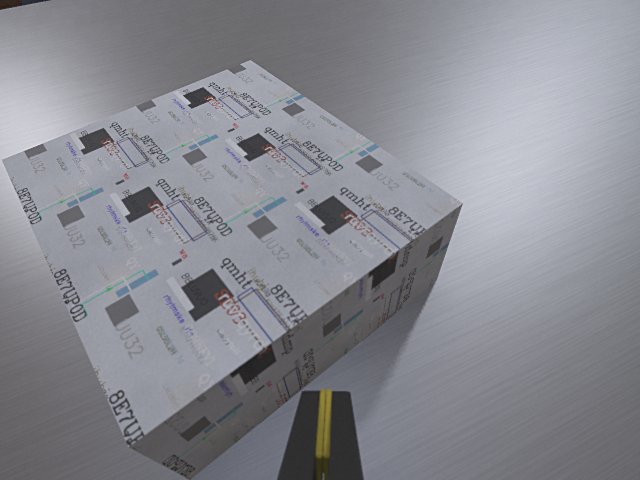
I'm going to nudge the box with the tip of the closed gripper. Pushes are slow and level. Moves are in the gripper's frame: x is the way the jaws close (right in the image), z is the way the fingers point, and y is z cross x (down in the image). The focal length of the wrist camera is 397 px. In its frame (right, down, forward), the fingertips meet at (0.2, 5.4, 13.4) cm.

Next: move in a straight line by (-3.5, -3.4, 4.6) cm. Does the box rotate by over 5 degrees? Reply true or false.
false

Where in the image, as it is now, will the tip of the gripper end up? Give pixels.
(248, 262)
